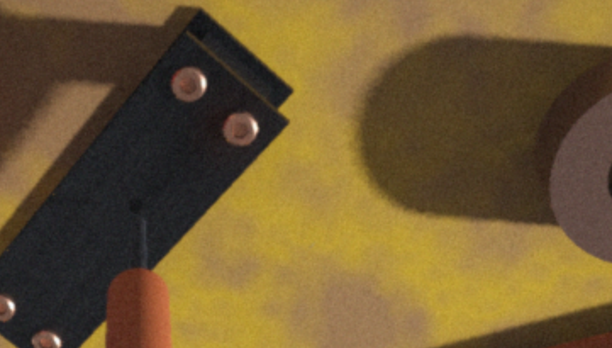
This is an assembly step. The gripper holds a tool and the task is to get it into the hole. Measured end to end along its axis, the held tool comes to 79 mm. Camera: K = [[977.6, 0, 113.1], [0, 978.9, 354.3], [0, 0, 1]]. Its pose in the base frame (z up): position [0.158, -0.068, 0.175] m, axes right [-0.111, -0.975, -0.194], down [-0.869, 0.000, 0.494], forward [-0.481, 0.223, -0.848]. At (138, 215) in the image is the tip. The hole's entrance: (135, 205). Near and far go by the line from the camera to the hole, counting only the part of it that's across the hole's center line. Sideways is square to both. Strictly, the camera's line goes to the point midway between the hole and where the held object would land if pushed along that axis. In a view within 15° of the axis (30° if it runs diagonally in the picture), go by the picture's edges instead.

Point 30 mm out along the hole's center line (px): (98, 281)
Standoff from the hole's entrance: 3.9 mm
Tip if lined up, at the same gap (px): (131, 214)
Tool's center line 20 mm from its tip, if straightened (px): (115, 265)
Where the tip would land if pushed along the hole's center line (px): (142, 206)
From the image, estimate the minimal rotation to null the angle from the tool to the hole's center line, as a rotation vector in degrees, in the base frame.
[-10, 2, 0]
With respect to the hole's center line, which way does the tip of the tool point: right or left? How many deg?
9.6° left
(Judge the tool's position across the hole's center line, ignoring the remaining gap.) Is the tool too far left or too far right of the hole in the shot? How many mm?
Right, 1.1 mm
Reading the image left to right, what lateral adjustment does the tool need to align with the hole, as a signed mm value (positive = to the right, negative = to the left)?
-1.1 mm
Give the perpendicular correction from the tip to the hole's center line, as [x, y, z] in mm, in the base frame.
[0.2, 1.2, 0.0]
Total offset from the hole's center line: 1.2 mm
